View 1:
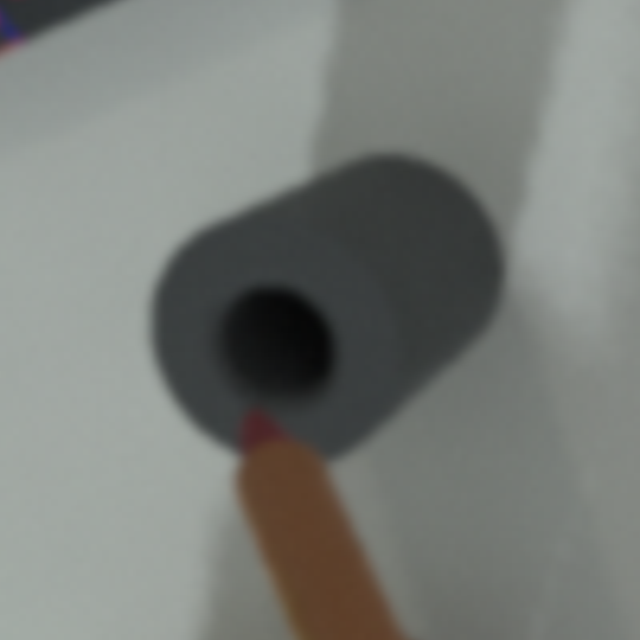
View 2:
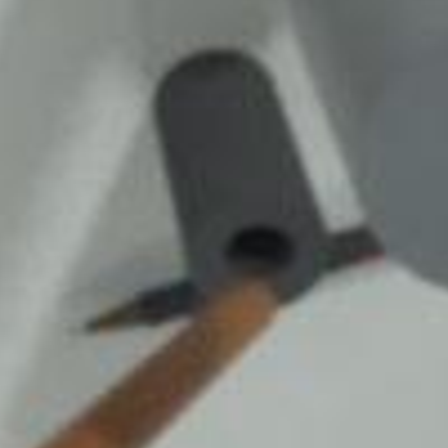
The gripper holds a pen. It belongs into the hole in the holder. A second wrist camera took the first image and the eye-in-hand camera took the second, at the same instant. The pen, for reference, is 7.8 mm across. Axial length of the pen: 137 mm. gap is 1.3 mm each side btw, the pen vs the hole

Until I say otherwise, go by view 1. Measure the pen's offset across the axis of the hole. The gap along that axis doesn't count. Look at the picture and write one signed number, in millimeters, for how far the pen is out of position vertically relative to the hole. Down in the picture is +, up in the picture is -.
+3 mm
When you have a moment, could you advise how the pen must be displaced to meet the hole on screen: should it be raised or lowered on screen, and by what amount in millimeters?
Raised, 3 mm
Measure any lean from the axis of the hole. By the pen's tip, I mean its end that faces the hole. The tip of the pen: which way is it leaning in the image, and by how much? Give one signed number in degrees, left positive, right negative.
25.5°
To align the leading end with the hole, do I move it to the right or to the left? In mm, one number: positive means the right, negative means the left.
-1
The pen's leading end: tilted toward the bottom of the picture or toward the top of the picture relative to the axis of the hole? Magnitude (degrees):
up, 20.4°
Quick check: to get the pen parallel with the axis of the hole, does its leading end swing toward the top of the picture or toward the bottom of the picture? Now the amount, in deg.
down, 20.4°
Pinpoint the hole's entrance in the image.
[275, 344]
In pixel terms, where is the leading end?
[247, 403]
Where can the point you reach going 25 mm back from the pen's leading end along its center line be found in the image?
[320, 571]
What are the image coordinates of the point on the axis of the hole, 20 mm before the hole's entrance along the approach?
[203, 392]
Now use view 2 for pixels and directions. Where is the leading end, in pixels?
[269, 288]
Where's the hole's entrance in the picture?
[258, 256]
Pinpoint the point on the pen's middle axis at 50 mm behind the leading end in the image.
[165, 384]
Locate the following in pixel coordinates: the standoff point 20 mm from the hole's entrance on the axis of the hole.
[282, 338]
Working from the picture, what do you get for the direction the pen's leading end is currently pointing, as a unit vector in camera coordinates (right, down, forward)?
[0.43, -0.16, 0.89]
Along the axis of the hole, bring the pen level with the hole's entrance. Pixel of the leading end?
[256, 242]
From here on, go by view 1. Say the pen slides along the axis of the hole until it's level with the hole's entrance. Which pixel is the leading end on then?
[287, 374]
